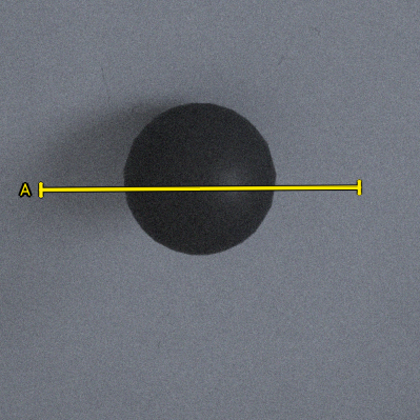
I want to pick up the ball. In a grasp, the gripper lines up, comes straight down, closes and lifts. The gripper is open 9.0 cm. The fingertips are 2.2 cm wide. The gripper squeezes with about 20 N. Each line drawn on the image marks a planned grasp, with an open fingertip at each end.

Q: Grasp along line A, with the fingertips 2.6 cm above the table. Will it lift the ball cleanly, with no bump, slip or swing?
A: Yes
